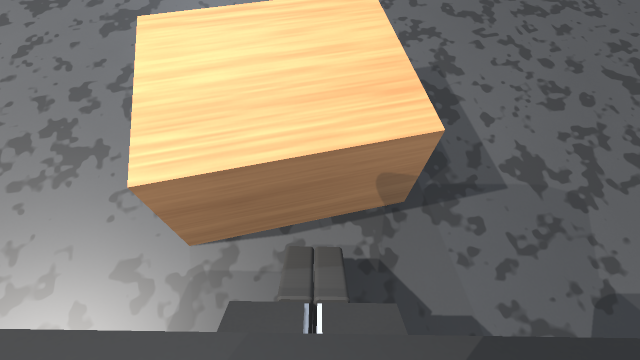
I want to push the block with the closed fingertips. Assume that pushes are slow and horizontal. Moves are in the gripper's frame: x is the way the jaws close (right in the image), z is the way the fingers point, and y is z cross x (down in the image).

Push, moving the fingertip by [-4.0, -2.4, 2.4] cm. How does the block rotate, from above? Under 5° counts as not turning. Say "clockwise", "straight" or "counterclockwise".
clockwise
